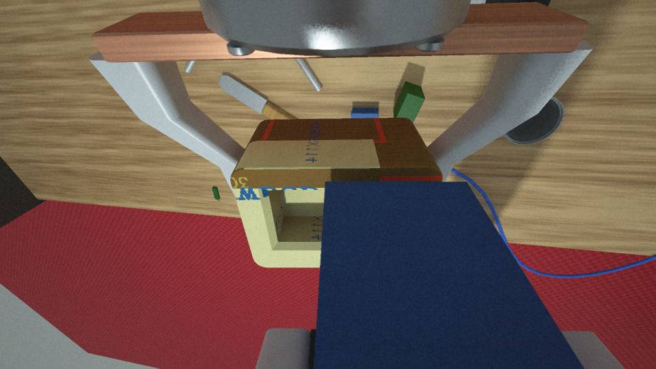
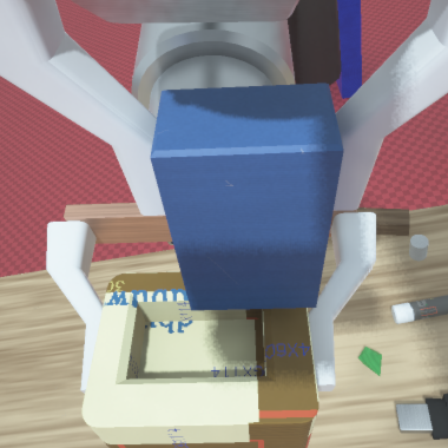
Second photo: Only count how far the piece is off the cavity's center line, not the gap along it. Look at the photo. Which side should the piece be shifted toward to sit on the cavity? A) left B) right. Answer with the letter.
A

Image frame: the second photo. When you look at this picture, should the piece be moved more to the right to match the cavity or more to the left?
left

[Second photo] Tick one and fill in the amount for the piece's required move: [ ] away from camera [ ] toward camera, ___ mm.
Toward camera, 10 mm

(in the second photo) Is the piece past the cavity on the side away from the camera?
Yes

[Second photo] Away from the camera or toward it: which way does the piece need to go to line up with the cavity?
toward
